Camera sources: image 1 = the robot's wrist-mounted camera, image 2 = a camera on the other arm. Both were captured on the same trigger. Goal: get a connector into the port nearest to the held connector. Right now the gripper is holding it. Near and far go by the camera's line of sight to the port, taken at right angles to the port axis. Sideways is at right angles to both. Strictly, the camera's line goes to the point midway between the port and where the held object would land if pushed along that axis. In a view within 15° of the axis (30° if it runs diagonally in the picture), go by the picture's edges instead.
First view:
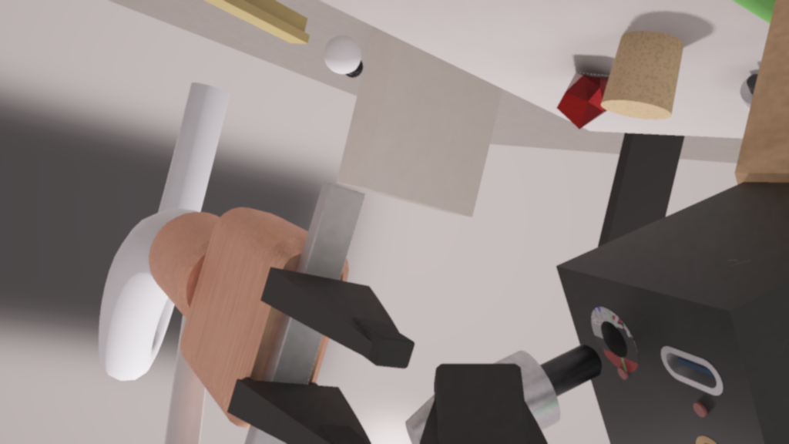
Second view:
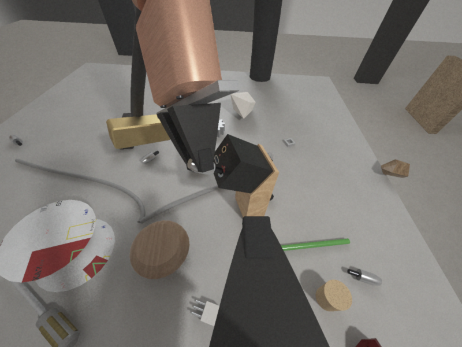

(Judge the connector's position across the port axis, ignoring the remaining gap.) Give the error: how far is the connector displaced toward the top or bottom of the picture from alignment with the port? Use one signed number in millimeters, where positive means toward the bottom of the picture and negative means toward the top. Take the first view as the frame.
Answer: +1.2 mm
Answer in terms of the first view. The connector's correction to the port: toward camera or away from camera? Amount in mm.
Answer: Toward camera, 3.8 mm.
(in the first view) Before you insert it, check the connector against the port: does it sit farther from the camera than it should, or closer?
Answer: Farther
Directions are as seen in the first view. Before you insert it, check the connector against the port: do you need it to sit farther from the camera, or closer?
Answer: Closer
